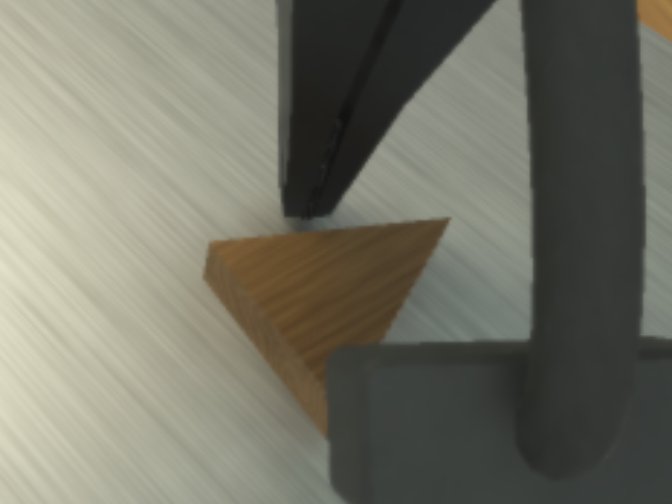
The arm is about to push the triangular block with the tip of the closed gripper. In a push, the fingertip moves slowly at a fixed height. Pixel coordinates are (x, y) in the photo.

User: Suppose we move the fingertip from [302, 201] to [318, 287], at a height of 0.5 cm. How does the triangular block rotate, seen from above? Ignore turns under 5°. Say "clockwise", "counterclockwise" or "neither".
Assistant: neither

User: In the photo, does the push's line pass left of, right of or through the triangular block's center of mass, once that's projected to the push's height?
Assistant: Through it

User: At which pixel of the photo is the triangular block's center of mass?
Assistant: [327, 303]
